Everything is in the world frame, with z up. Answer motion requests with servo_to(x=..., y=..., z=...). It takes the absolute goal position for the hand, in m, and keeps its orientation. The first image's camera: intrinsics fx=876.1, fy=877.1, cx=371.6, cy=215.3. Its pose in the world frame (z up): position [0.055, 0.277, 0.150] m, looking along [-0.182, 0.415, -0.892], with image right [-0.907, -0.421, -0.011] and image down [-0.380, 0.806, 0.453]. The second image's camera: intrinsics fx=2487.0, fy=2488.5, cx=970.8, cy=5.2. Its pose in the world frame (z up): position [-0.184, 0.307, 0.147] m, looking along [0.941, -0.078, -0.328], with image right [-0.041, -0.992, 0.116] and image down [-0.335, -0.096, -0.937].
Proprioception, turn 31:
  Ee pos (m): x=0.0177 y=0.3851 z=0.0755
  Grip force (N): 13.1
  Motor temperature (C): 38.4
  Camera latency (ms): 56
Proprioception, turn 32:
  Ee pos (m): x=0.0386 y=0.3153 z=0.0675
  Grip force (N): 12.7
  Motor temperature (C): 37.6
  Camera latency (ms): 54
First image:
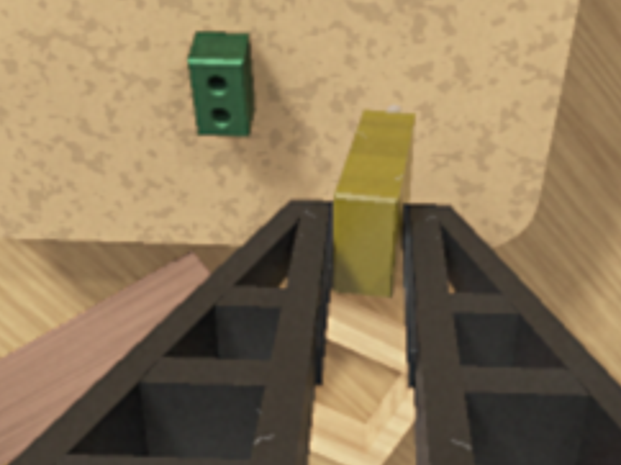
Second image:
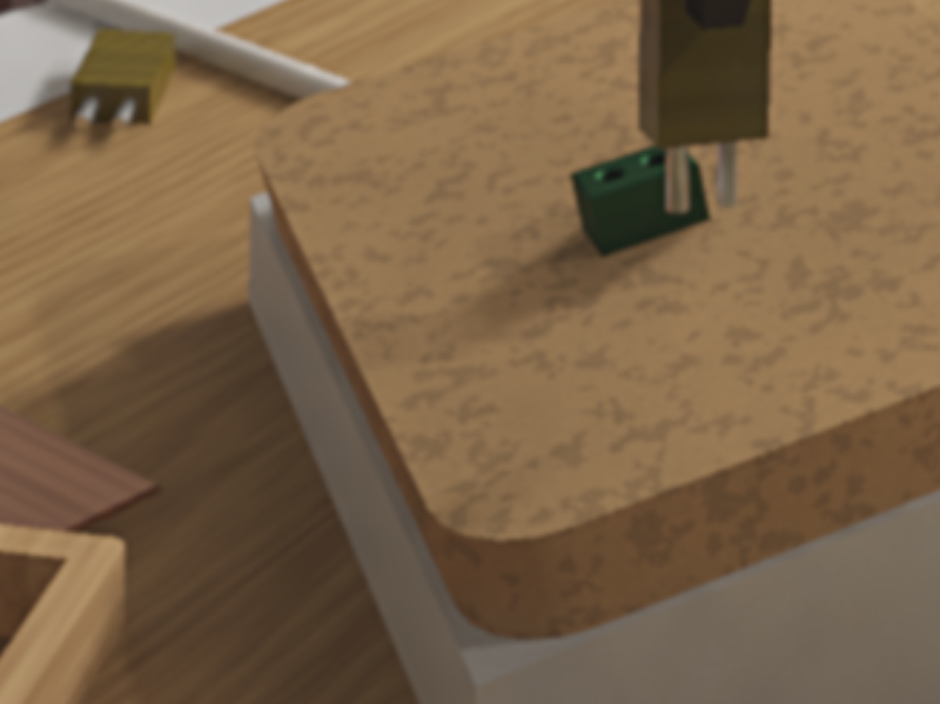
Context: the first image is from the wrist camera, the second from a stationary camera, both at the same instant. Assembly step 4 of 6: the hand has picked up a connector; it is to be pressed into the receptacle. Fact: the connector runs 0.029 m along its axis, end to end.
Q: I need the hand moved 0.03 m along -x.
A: servo_to(x=0.0086, y=0.3153, z=0.0675)

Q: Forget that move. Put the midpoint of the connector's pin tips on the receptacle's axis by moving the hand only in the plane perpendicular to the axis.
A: servo_to(x=0.0594, y=0.3247, z=0.0674)

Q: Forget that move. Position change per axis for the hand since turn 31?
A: x=0.0209 y=-0.0698 z=-0.0080
